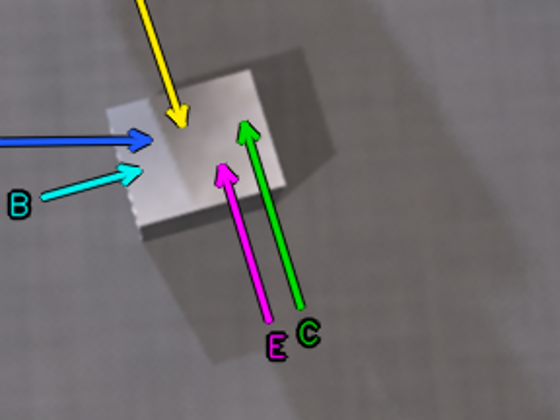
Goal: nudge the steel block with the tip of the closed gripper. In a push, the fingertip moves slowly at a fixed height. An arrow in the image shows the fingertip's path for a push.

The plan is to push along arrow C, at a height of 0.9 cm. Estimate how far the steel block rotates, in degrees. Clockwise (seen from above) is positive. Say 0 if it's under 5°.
-48
